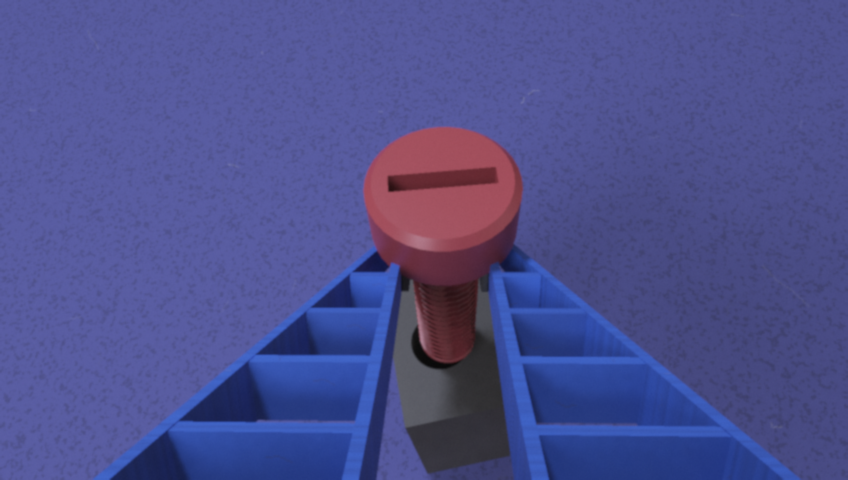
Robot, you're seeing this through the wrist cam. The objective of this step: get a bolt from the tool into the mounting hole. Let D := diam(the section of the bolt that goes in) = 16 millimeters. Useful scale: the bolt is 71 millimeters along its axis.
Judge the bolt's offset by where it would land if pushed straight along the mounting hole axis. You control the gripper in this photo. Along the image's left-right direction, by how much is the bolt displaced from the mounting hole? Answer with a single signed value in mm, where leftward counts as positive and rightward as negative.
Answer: -2.2 mm
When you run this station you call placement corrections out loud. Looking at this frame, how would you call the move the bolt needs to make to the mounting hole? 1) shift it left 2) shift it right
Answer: 1
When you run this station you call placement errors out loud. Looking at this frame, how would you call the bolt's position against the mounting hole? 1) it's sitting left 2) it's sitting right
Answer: 2
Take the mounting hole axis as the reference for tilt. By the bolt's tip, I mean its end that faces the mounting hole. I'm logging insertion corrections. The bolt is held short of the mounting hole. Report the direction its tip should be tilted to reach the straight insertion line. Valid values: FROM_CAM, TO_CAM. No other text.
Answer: FROM_CAM
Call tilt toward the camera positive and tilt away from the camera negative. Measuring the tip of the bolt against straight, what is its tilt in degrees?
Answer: +2°
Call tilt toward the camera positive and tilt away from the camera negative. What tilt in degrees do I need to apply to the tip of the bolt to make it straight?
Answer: -2°
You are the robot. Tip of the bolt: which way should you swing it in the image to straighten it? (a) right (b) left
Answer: a
